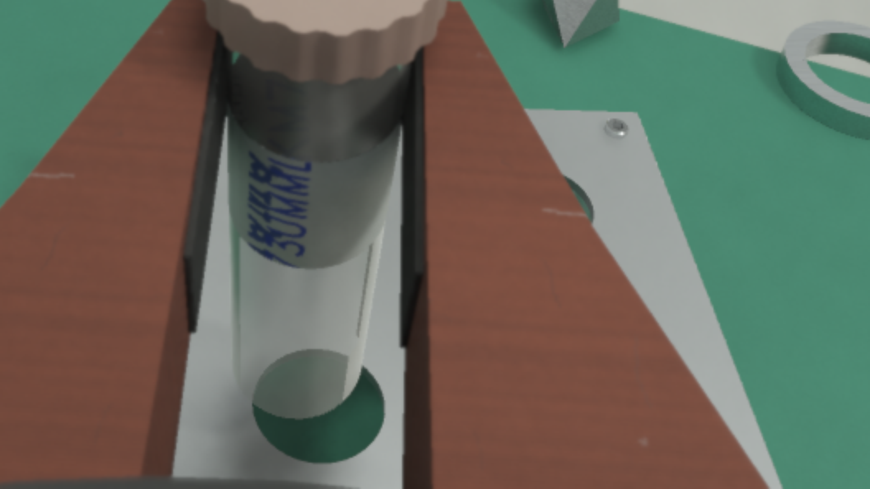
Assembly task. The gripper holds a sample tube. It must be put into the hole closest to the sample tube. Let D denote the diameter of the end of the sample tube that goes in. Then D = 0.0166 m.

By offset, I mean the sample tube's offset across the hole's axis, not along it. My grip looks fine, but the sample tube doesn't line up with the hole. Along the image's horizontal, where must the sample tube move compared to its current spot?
To the right of it.
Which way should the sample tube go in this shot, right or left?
It should go right.
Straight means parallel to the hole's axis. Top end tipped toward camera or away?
toward
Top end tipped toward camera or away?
toward
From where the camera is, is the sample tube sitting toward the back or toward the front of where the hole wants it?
front
